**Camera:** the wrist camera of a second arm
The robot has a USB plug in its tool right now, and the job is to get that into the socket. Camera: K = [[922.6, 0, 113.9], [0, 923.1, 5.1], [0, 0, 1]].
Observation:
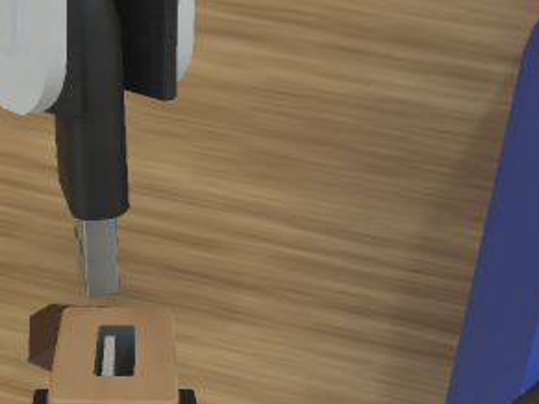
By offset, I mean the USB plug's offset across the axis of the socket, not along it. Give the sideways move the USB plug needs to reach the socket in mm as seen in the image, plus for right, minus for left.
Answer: +2.5 mm
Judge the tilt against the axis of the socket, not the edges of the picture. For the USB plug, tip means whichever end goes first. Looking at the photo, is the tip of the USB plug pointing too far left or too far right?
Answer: It's pointing too far right.
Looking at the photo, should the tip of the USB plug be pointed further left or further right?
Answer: It should be pointed further left.
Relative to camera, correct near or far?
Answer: Near
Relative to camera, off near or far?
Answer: Far
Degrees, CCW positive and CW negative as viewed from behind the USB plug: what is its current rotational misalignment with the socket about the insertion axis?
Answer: 12°
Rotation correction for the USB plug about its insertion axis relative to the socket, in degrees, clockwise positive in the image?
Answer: +12
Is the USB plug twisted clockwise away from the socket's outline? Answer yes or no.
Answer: No
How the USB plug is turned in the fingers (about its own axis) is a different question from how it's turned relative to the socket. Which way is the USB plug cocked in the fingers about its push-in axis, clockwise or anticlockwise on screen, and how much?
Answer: clockwise, 27°
